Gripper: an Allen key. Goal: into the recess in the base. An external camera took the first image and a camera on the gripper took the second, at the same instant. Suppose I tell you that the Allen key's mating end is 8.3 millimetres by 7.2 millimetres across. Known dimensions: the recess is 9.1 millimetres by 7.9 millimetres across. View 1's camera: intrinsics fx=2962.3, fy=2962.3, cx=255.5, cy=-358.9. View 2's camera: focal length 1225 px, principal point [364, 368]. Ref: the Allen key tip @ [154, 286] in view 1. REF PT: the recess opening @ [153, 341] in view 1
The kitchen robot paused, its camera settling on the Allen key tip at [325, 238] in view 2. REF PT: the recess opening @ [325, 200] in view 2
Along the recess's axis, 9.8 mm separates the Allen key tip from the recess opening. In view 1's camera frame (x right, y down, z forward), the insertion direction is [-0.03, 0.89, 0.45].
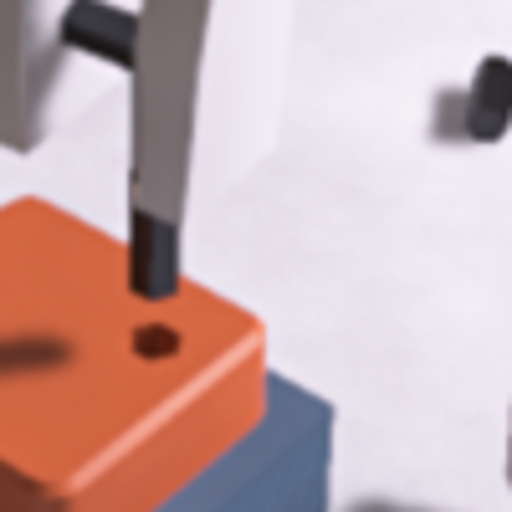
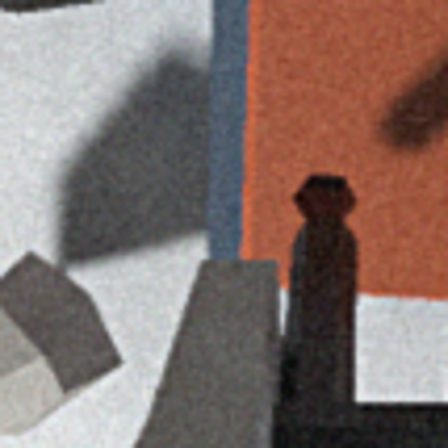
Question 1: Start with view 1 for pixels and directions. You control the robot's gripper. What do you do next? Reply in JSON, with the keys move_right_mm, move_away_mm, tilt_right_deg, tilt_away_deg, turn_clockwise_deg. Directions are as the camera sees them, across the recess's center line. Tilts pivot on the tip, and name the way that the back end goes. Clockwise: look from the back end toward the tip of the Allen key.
{"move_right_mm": 0.1, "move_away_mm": -0.1, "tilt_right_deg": 0, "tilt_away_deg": 1, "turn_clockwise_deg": 5}
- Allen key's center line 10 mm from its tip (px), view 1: [155, 231]
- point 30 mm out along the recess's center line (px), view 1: [157, 173]
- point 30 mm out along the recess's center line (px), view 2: [319, 329]
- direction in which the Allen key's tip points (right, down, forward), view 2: [0.00, -0.60, 0.80]
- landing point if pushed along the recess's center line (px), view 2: [326, 200]
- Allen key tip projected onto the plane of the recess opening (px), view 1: [152, 340]
